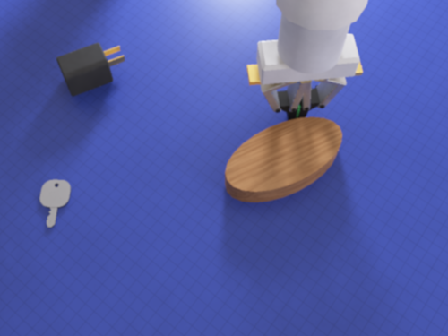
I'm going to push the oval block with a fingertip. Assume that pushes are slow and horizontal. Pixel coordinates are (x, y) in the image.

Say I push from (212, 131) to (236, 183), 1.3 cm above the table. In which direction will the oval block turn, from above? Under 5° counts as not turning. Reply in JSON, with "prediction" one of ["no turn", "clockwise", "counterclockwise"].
{"prediction": "counterclockwise"}

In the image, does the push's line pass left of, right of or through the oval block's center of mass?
Left of it

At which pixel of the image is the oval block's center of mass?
(283, 159)
